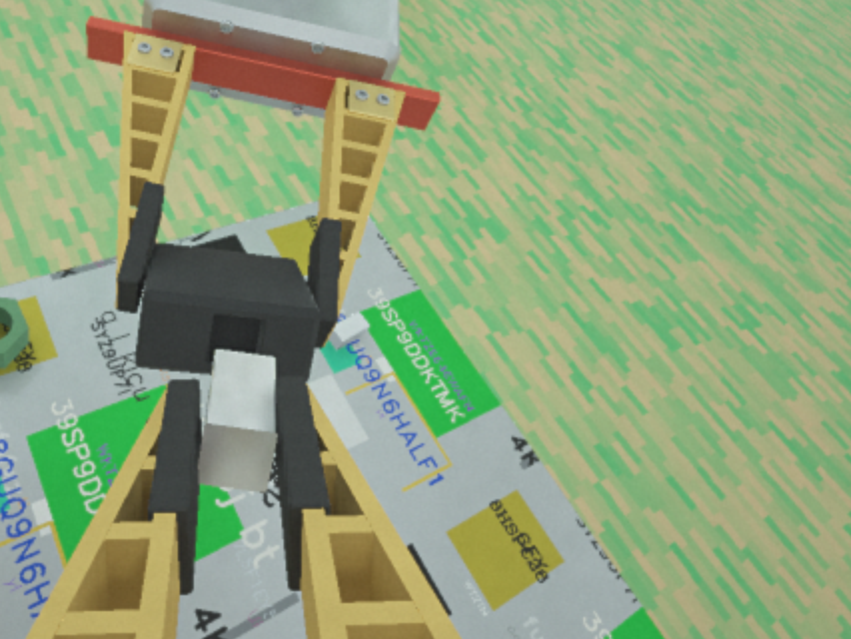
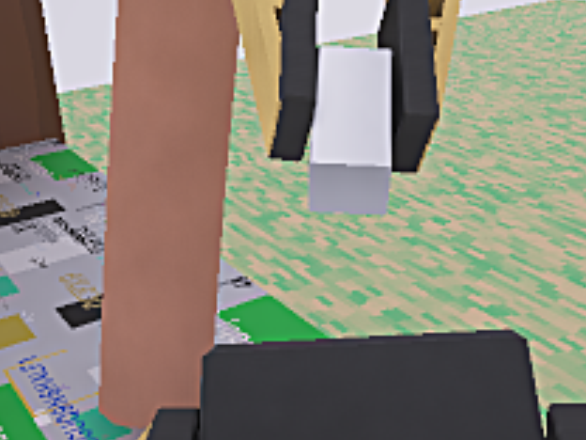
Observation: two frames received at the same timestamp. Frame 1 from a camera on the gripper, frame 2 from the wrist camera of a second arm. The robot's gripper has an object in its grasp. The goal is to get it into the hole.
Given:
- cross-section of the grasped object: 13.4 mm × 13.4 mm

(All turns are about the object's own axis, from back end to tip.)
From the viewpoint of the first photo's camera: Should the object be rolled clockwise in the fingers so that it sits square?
no
